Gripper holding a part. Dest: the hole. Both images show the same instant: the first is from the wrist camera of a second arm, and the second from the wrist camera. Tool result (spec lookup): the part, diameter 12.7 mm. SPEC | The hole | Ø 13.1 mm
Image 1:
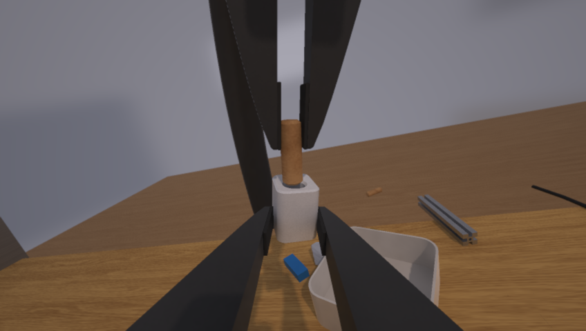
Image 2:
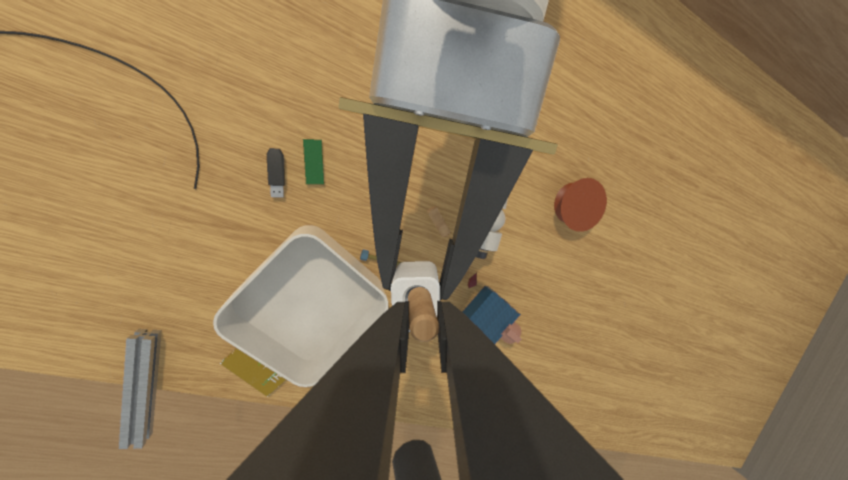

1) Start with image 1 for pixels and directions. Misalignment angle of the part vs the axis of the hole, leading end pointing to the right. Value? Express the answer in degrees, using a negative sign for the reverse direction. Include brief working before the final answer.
Leading end at [292, 182]
30 mm back along its center line: [290, 134]
If it were straight, that would be at [293, 134]
The difference has a component of 3.3 px to the left
At about 1.72 px/mm, that's 3.3 / 1.72 = 1.9 mm
Its tail end leans asin(1.9 / 30) = 4° that way, so its leading end points to the right
=> 4
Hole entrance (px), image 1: [294, 183]
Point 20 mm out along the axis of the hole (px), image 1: [295, 152]
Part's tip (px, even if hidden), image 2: [419, 297]
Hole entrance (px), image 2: [416, 298]
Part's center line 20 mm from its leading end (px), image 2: [421, 312]
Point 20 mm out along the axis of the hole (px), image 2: [416, 314]
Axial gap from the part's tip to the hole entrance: 1.4 mm
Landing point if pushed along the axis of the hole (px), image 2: [419, 296]
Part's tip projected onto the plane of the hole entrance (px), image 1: [292, 184]

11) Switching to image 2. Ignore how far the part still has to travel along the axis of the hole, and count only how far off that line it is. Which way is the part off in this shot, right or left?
It's off to the right.

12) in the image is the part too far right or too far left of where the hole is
too far right
